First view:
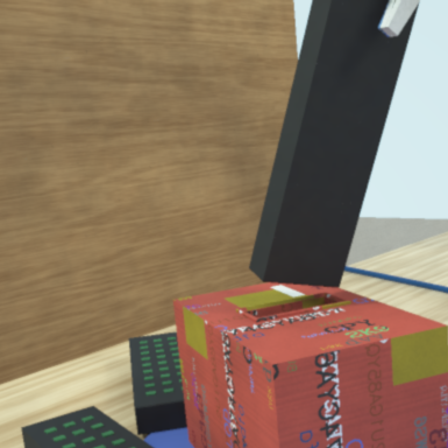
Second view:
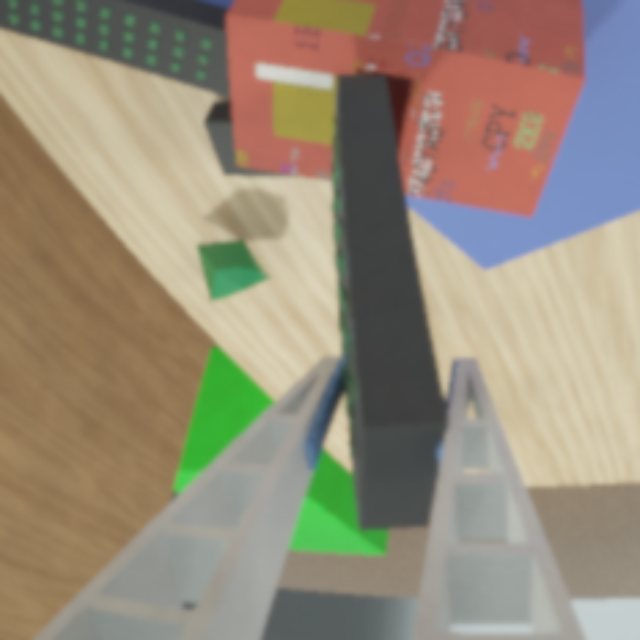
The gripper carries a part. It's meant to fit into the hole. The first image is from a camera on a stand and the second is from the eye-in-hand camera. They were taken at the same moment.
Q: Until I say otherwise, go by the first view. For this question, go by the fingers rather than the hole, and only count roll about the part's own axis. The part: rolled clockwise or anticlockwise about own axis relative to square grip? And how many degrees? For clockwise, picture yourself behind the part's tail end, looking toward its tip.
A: Clockwise, 11°

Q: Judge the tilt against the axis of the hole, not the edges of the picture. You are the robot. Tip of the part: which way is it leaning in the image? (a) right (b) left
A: b

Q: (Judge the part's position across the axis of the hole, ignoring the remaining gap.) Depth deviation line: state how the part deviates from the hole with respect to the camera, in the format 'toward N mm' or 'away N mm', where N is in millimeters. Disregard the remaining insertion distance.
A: away 8 mm

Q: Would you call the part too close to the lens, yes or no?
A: No

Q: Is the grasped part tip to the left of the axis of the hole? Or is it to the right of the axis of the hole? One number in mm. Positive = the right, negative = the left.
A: +1

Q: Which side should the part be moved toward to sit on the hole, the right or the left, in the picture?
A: left

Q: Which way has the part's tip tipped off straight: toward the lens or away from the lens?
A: Away from the lens, by 6°.
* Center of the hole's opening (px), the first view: (293, 304)
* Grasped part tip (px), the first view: (294, 278)
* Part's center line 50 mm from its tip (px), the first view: (324, 163)
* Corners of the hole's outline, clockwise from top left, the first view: (244, 308), (323, 293), (341, 300), (259, 316)
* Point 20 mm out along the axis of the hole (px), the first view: (289, 257)
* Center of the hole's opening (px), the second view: (380, 119)
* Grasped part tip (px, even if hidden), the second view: (356, 125)
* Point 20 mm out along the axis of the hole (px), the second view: (369, 162)
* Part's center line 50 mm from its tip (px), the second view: (366, 222)
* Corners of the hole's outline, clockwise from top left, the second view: (361, 72), (410, 80), (397, 162), (353, 154)
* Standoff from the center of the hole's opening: 9 mm
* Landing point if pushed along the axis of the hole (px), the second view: (362, 106)
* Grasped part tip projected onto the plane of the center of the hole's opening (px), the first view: (295, 299)
